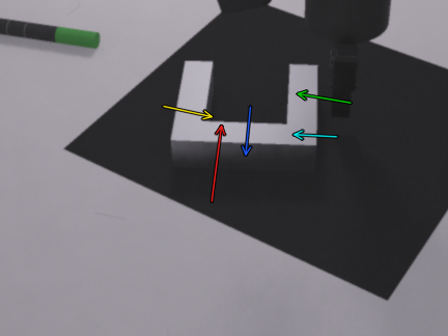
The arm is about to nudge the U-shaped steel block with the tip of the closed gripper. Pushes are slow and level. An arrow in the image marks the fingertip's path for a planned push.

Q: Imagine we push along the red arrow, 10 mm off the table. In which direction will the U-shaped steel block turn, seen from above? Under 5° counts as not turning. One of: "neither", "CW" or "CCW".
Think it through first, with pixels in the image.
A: The push goes from (211, 201) to (221, 125).
In the image, it goes mostly up.
The center of mass is at (246, 122). Projected to the push's height, it's at (247, 126).
The push's line passes left of the center of mass.
Pushing up, left of the center of mass, turns it clockwise.
Answer: CW
